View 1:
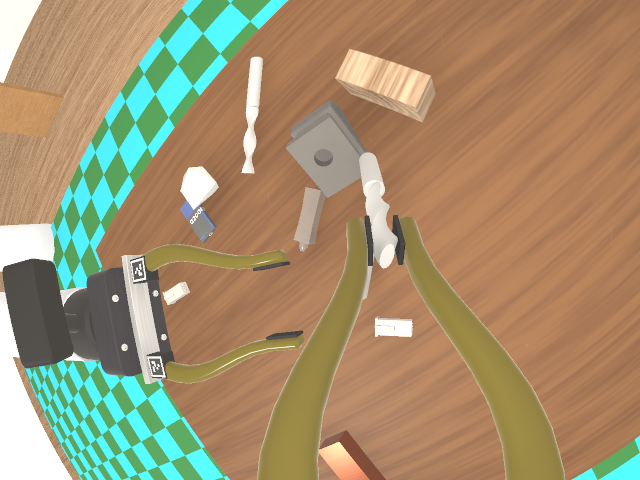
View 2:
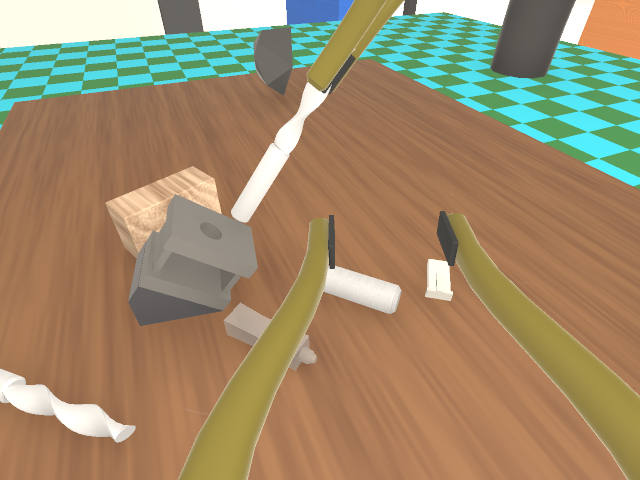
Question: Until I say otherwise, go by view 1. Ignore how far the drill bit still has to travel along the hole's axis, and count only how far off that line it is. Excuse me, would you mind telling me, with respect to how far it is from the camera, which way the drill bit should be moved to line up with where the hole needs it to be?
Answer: Nearer the camera
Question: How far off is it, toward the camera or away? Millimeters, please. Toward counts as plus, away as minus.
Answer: -3.0 mm
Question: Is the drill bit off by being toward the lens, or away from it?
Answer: Away from the lens, 3.0 mm.
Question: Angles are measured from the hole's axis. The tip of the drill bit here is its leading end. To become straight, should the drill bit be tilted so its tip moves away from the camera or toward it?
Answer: It should be tilted so its tip moves toward the camera.
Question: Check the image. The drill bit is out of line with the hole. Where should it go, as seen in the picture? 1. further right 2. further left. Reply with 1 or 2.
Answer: 2
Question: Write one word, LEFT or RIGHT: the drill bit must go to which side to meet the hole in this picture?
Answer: LEFT
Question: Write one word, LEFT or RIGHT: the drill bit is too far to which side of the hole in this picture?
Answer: RIGHT
